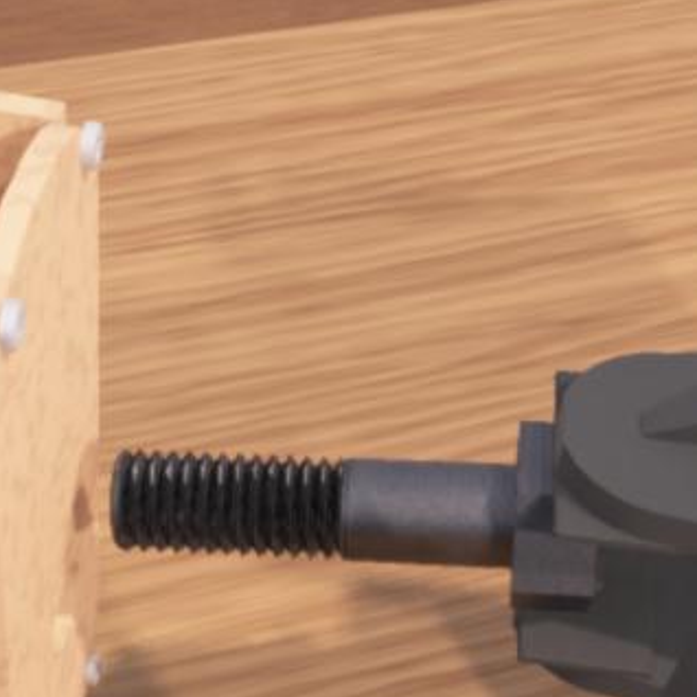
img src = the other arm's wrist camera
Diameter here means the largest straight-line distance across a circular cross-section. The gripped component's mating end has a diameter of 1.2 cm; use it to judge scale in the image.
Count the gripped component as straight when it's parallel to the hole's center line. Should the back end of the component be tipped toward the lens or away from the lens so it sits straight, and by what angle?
Away from the lens, 5°

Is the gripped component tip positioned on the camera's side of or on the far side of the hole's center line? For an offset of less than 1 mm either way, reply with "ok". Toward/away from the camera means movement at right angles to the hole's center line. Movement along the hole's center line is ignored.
camera's side

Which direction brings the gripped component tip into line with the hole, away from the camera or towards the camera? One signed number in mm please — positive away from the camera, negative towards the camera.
+14.5

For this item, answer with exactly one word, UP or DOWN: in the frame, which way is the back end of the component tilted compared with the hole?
UP

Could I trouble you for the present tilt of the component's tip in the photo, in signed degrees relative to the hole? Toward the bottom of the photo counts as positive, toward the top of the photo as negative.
+8°
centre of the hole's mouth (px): (66, 608)
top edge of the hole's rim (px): (75, 559)
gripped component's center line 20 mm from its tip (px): (293, 507)
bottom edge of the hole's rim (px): (56, 657)
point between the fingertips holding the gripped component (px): (536, 516)
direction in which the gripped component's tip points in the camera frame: [-0.98, -0.05, 0.18]

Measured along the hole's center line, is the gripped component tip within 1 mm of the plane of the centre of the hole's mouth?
no
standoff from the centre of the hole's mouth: 6.3 mm
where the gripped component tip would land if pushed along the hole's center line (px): (67, 489)
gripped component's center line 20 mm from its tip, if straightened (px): (291, 532)
